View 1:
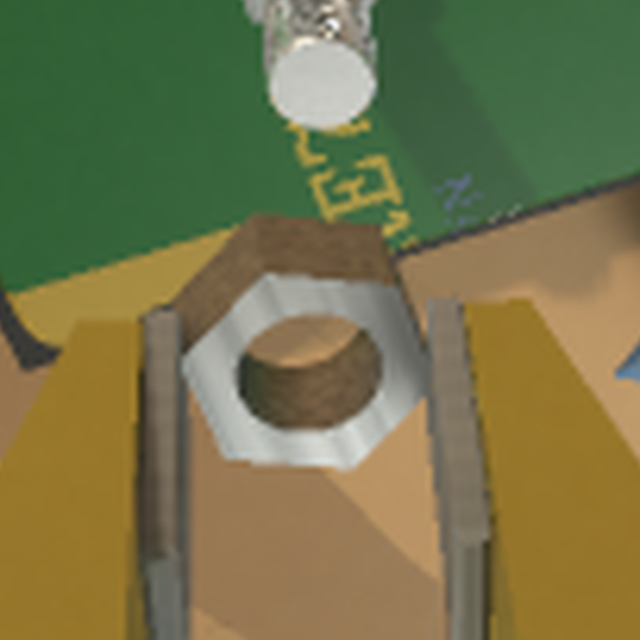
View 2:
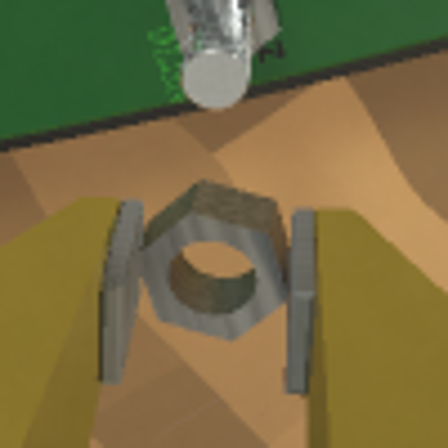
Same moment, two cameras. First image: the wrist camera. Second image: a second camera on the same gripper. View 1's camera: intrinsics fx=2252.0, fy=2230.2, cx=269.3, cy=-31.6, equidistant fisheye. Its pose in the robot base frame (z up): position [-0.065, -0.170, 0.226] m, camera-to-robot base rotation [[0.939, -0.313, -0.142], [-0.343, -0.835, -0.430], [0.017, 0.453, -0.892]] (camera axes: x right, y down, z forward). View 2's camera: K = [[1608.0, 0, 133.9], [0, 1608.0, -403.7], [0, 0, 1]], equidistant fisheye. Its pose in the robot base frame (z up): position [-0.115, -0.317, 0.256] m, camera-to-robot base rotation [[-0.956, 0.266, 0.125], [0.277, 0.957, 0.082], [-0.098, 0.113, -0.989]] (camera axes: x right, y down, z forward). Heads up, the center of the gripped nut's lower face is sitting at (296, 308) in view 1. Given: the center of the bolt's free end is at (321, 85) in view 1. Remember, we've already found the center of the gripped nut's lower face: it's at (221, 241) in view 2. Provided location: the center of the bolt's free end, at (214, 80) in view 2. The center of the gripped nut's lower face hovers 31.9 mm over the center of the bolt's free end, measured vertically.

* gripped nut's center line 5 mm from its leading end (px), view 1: (306, 356)
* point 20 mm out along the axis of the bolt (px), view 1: (332, 239)
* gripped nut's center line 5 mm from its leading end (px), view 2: (214, 268)
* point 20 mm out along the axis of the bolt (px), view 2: (204, 157)
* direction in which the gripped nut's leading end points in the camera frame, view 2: [0.18, -0.14, 0.97]
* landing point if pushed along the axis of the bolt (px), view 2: (235, 106)
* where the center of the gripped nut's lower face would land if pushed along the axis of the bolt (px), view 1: (284, 47)

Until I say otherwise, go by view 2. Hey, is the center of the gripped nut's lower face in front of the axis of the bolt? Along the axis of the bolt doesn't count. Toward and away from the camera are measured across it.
no

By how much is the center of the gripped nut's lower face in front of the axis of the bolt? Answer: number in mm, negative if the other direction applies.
-3.1

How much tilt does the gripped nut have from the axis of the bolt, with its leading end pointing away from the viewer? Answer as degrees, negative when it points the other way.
-2.2

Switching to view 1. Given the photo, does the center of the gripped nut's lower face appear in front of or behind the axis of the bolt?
in front

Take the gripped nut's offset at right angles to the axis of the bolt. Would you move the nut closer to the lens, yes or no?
No
